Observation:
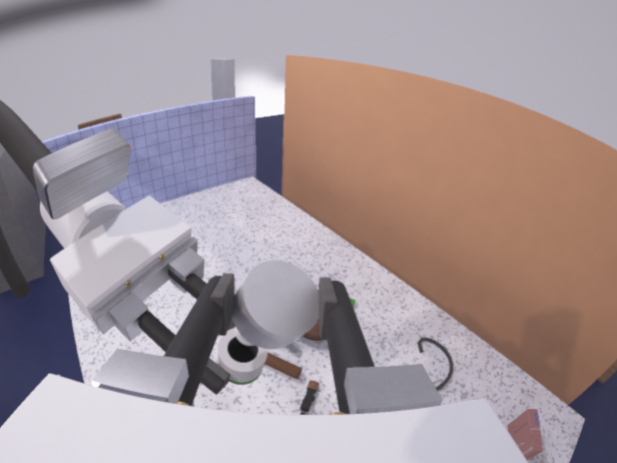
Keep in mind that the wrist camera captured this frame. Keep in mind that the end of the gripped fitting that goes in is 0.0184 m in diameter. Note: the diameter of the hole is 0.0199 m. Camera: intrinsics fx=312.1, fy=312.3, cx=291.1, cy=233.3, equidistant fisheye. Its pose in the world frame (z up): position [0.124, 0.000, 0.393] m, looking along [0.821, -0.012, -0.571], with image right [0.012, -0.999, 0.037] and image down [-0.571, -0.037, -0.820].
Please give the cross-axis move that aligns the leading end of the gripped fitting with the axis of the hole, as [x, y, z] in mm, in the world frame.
[-6.1, 2.2, -0.5]

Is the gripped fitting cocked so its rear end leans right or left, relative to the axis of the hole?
right

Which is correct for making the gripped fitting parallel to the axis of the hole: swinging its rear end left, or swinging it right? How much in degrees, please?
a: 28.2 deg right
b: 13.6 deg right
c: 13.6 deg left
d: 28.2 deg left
c

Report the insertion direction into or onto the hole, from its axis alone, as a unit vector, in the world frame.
[0.14, 0.16, -0.98]

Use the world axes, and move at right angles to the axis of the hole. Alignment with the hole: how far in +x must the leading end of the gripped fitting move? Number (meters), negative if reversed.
-0.0061

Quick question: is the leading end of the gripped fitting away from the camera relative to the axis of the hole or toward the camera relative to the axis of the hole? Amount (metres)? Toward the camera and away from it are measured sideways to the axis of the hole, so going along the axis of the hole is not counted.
away, 0.0062 m

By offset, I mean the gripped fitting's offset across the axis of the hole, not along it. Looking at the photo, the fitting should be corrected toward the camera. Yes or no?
Yes

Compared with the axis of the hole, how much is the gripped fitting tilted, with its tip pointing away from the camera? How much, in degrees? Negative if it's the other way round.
7.6

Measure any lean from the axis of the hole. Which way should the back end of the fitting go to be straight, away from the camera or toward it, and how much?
Away from the camera, 7.6 degrees.
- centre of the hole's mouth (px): [242, 348]
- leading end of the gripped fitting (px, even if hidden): [248, 331]
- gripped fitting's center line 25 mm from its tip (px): [262, 318]
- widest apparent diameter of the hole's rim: 31 px
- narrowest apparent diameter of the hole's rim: 27 px
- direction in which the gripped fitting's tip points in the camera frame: [-0.41, 0.56, 0.72]
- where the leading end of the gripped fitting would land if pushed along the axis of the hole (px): [247, 340]
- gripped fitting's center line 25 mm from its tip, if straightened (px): [252, 310]
